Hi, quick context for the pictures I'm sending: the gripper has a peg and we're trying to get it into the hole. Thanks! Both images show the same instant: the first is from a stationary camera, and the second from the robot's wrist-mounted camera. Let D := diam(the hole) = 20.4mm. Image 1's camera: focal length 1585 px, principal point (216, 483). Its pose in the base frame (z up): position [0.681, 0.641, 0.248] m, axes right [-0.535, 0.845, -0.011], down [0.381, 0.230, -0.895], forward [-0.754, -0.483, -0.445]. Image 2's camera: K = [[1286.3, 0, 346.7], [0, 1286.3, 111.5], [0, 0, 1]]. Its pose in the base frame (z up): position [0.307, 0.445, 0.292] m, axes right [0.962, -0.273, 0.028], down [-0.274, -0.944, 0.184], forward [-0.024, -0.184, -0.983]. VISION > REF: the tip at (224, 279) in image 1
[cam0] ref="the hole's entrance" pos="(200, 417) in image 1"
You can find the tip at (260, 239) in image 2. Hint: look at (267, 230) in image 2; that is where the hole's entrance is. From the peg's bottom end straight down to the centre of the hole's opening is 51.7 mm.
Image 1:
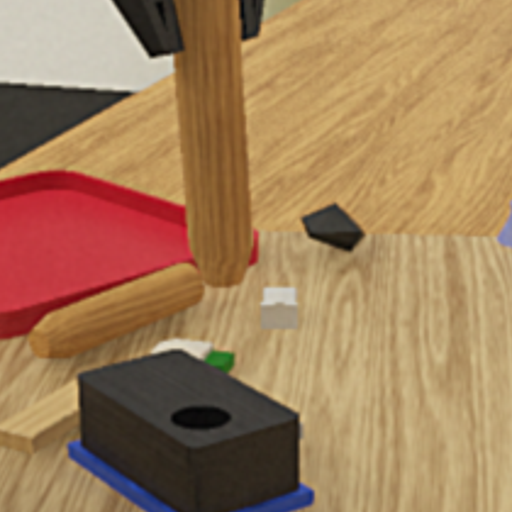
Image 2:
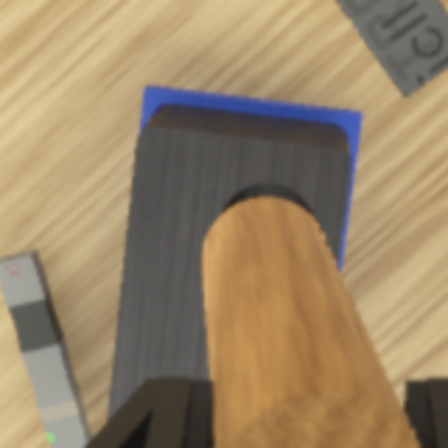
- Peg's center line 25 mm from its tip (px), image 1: (218, 204)
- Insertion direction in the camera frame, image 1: [0.01, 0.90, 0.45]
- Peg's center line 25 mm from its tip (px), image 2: (271, 282)
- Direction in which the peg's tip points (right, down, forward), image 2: [-0.13, -0.16, 0.98]
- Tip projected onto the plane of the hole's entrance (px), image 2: (269, 169)
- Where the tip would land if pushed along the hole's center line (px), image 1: (225, 430)
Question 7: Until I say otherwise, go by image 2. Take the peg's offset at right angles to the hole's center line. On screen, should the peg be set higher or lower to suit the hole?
lower
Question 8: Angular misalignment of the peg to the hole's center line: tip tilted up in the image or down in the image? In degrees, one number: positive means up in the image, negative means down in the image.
-1
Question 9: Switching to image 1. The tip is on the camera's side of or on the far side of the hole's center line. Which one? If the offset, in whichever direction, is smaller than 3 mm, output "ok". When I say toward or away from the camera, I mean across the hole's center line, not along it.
Camera's side
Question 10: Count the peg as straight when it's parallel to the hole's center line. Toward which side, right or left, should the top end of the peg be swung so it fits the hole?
right
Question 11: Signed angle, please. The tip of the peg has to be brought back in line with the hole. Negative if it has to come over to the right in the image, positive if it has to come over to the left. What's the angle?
4°
